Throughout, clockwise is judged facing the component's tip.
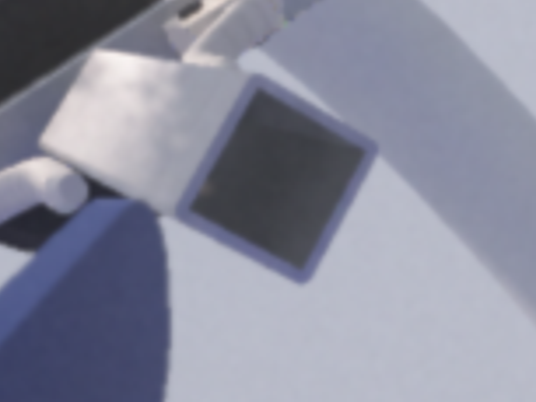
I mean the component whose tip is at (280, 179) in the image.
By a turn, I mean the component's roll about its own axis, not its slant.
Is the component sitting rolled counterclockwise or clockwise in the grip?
counterclockwise
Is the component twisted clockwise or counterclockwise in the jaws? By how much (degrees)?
counterclockwise, 26°
